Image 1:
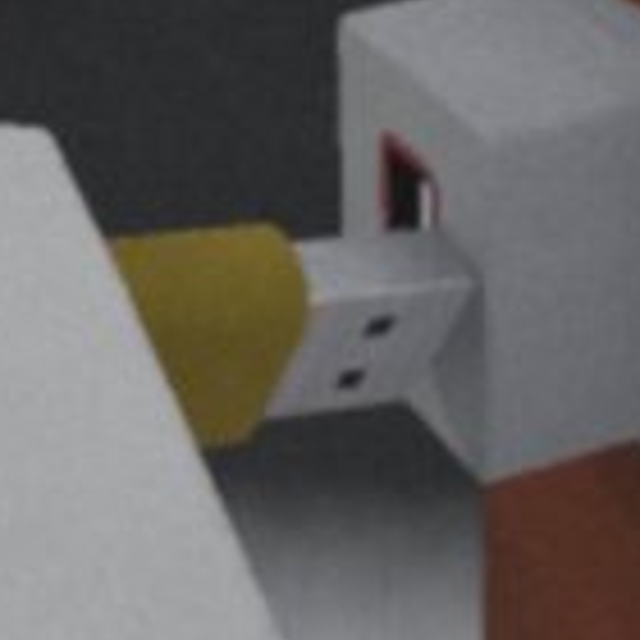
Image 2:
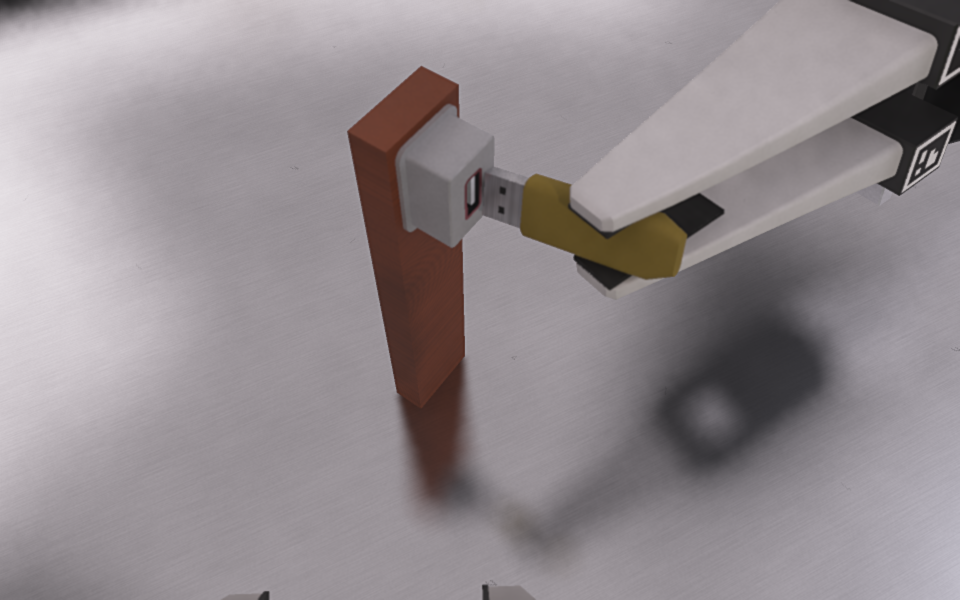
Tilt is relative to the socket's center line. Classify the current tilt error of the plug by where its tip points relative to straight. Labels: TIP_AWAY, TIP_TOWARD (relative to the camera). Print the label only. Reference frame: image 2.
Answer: TIP_AWAY

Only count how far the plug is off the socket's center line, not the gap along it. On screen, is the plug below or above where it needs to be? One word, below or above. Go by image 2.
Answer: above

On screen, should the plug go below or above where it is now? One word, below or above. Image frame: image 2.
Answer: below

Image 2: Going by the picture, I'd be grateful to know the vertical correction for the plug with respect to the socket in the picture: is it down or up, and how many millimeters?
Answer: Down, 2.5 mm

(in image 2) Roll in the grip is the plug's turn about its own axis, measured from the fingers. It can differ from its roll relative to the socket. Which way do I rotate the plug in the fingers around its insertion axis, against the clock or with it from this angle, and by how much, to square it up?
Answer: Against the clock, 21°

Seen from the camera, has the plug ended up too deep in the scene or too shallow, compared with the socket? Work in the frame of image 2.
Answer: Too deep

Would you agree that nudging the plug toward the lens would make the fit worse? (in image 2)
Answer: No

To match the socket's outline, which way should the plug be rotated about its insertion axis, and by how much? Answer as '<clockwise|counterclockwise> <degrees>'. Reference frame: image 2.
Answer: counterclockwise 21

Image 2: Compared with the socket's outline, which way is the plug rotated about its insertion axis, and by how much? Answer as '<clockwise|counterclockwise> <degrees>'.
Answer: clockwise 21

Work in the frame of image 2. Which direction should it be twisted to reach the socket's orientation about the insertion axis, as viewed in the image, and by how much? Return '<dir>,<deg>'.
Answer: counterclockwise,21

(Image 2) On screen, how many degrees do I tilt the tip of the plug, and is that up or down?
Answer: 9°, up

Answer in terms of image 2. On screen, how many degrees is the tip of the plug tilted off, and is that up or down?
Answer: 9°, down
